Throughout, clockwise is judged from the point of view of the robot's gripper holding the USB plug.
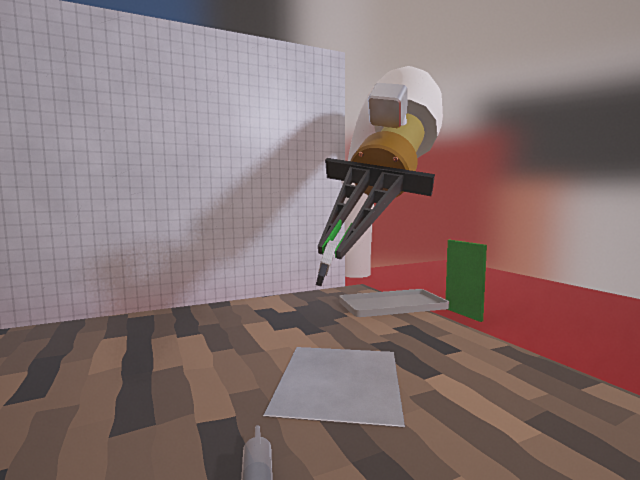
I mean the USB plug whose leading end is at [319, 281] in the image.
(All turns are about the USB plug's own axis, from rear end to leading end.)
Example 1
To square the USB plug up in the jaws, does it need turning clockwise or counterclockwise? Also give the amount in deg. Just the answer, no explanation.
Clockwise, 14°
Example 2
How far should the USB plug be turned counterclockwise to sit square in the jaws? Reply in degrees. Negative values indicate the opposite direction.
-14
